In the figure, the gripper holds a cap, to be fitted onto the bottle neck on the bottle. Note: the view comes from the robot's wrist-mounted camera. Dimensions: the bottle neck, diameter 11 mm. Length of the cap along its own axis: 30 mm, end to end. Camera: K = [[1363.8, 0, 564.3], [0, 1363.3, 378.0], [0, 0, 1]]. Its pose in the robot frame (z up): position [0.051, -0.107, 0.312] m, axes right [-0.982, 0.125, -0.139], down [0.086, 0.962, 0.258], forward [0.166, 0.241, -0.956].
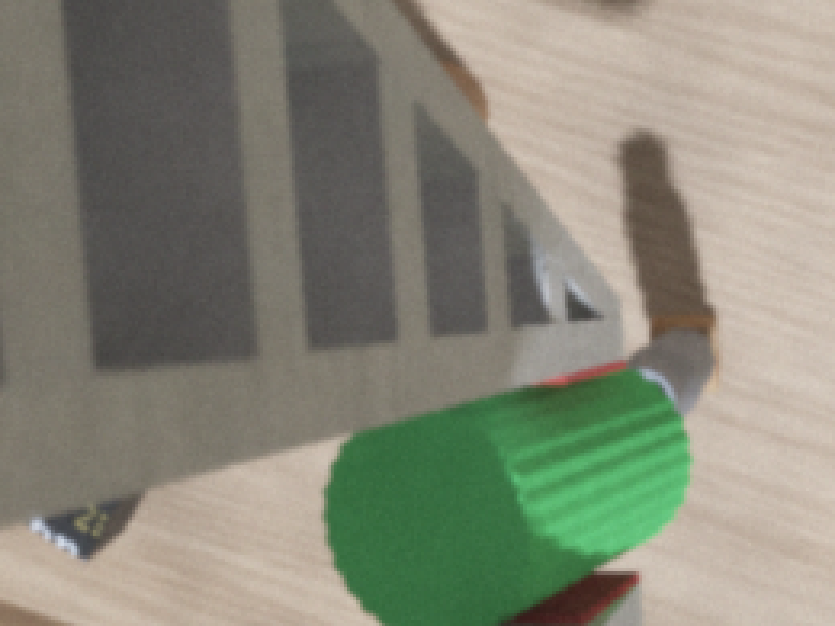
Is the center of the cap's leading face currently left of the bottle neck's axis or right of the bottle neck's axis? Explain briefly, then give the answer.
Leading end at [603, 455], bottle neck at [639, 404]
Gap along the axis ≈ 83.7 mm
Pushed straight on, it lands at [670, 381]
Its miss has a component of 31.1 px right
Scale that way ≈ 6.63 px/mm
Offset = 31.1 / 6.63 = 4.7 mm
Answer: Right

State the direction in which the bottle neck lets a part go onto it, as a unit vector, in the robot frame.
[0.01, 0.18, -0.98]

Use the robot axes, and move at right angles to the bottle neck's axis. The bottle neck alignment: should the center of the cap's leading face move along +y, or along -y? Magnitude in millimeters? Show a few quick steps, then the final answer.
Move right ≈ -4.7 mm, along [-1.00, 0.10, 0.01]
Move down in the image ≈ 3.6 mm, along [0.10, 0.98, 0.18]
y: -4.7 × 0.1 + 3.6 × 0.98 = 3.1 mm
Answer: 3.1 mm +y

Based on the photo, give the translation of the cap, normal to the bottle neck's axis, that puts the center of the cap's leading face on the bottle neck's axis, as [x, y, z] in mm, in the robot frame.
[5.0, 3.0, 0.6]

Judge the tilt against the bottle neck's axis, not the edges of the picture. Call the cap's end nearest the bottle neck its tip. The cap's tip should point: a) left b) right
a

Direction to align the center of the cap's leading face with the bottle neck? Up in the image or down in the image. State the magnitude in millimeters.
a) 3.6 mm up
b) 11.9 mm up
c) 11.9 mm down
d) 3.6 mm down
d
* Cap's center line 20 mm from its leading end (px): [495, 497]
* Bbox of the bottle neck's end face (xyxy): [603, 368, 675, 440]
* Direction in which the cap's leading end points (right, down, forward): [0.44, -0.11, 0.89]
